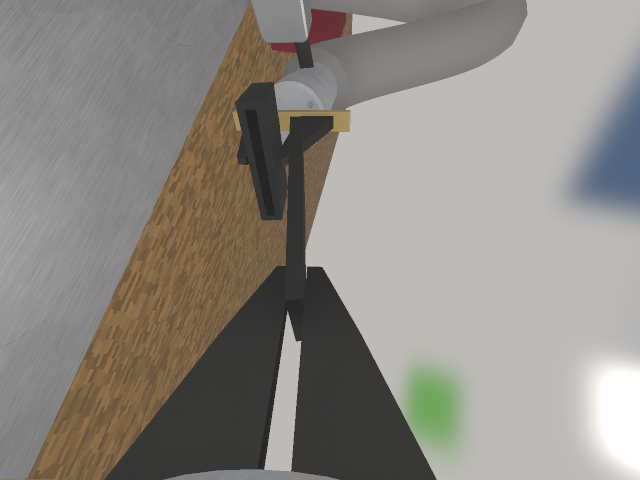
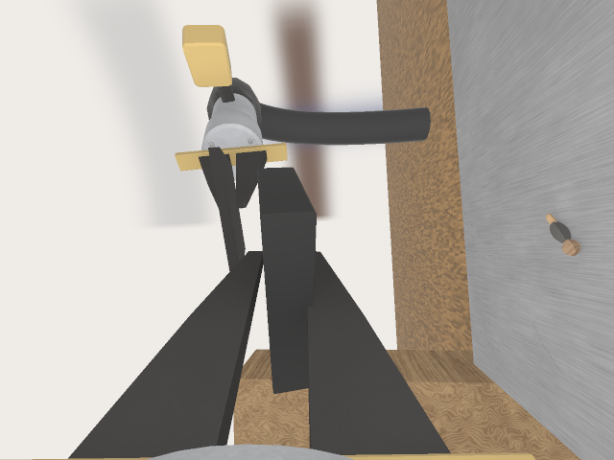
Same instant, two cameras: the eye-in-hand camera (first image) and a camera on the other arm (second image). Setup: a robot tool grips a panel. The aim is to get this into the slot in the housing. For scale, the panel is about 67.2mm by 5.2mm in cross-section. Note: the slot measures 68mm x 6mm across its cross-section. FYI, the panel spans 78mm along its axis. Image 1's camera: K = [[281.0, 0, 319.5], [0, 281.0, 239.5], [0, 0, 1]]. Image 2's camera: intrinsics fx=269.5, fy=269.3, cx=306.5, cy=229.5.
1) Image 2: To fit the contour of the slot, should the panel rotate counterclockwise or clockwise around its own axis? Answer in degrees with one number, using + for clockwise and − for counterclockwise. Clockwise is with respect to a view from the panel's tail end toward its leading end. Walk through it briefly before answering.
Across its leading end, its midline runs from (213, 147) to (236, 279)
Matched to the slot, that would run from (218, 146) to (231, 280)
So it's rolled about 4° clockwise
Answer: -4
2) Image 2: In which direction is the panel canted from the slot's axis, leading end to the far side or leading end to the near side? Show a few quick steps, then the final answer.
Leading end at (225, 215)
50 mm back along its center line: (232, 209)
If it were straight, that would be at (231, 183)
The difference has a component of 24.4 px to the far side
At about 1.39 px/mm, that's 24.4 / 1.39 = 17.6 mm
Its tail end leans asin(17.6 / 50) = 21° that way, so its leading end points to the near side
Answer: near side
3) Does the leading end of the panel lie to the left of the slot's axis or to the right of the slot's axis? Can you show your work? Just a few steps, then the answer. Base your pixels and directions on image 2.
Leading end at (225, 215), slot at (279, 249)
Gap along the axis ≈ 22.5 mm
Pushed straight in, it lands at (220, 238)
Its miss has a component of 58.1 px left
Scale that way ≈ 2.29 px/mm
Offset = 58.1 / 2.29 = 25.4 mm
Answer: left
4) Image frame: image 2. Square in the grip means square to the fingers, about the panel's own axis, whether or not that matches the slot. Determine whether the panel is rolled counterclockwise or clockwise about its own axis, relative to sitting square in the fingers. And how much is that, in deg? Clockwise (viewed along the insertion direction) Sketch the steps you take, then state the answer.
Across its leading end, its midline runs from (213, 147) to (236, 279)
Square in the fingers, that would run from (214, 147) to (235, 279)
So it's rolled about 0°
Answer: 0°
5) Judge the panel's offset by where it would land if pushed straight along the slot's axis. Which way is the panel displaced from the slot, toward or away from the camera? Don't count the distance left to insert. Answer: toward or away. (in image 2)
toward
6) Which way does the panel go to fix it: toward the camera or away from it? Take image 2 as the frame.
Away from the camera, 6.2 mm.
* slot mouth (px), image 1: (262, 169)
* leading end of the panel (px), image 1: (299, 172)
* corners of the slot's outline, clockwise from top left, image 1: (244, 110), (255, 109), (275, 215), (266, 215)
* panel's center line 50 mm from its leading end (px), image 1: (298, 259)
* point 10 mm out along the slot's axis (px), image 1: (259, 177)
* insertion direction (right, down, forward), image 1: [0.01, -0.65, 0.76]
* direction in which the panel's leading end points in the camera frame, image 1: [-0.03, -0.87, 0.49]
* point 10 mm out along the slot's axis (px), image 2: (277, 238)
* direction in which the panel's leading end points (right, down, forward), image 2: [0.19, 0.13, -0.97]
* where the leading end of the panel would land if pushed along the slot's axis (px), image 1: (301, 154)
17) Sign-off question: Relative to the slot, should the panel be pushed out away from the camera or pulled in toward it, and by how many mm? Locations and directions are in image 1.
Out away from the camera, 16.6 mm
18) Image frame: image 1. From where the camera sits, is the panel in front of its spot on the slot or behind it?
in front
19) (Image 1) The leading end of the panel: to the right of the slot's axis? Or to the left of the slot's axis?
right
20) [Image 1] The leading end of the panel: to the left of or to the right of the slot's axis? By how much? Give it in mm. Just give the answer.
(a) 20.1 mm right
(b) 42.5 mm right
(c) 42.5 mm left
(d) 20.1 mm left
a
